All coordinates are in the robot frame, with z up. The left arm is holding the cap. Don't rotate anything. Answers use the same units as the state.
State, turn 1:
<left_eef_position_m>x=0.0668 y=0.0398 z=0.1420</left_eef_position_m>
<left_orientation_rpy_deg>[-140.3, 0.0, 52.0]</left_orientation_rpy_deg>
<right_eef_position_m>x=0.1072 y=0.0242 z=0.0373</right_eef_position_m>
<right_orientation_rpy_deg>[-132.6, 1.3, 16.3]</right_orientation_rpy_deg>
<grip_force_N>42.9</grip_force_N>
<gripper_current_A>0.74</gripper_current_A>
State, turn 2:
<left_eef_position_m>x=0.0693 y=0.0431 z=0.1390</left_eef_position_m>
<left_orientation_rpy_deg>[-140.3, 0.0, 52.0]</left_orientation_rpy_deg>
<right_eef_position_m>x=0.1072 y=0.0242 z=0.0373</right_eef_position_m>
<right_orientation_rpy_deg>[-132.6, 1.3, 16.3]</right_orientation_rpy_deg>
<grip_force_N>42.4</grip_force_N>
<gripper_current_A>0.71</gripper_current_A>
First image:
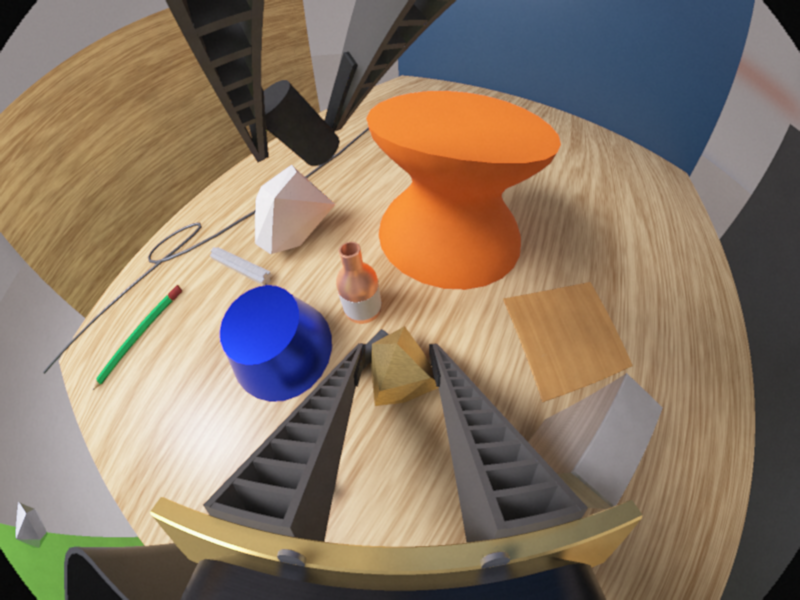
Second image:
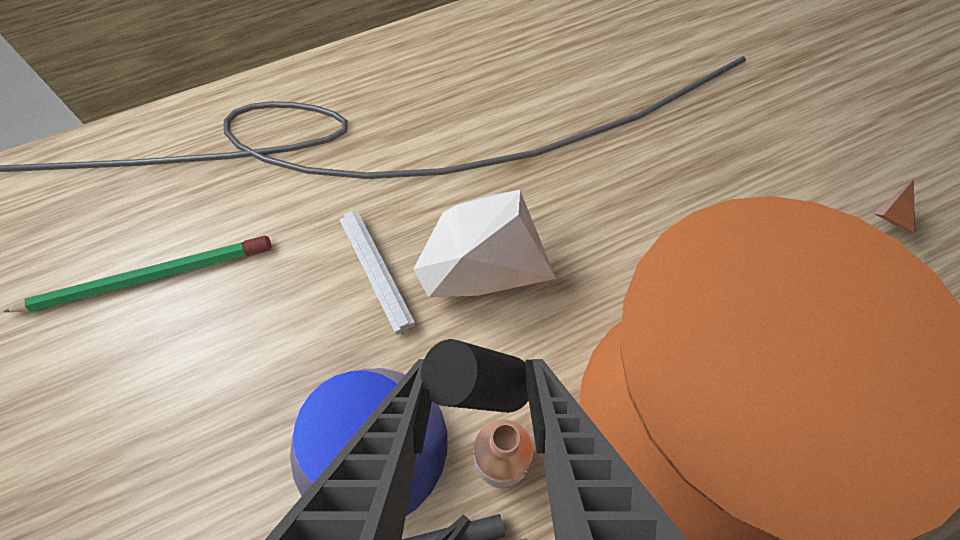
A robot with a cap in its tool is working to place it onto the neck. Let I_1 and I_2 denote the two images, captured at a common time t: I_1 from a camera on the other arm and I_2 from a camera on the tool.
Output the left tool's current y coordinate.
0.0431 m
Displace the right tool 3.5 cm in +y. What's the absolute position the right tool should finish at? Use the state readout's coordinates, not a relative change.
x=0.1072 y=0.0592 z=0.0373
